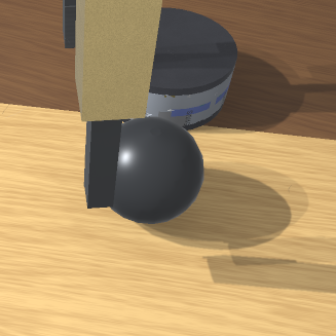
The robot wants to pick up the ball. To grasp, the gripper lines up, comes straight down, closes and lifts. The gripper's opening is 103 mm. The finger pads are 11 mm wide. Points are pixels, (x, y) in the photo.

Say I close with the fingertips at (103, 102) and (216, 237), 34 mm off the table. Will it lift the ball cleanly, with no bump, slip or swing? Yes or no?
Yes
